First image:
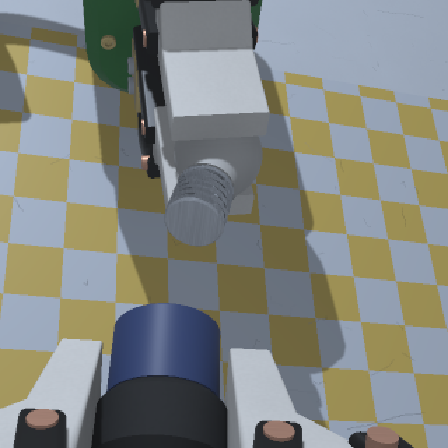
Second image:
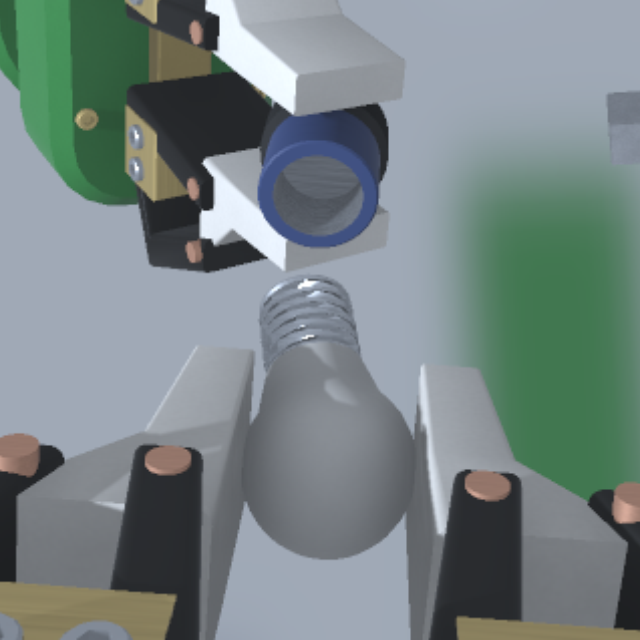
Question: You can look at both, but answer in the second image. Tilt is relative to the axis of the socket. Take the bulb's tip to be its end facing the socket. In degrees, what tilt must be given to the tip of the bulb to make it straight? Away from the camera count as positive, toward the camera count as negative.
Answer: +11°
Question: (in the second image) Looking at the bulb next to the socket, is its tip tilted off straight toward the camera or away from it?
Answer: Its tip is tilted off toward the camera.
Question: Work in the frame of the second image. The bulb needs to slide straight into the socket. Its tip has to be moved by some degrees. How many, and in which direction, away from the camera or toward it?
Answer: 11 degrees, away from the camera.
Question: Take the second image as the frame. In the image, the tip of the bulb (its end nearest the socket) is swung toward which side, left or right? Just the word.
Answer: left
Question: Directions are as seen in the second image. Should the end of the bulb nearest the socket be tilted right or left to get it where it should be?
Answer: right
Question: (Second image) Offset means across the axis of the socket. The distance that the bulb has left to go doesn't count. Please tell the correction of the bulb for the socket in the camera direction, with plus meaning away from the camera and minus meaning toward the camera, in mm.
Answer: -4 mm
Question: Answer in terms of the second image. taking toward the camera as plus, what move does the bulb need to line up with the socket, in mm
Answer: +4 mm
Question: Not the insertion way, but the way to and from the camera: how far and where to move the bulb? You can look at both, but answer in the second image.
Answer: 4 mm closer to the camera
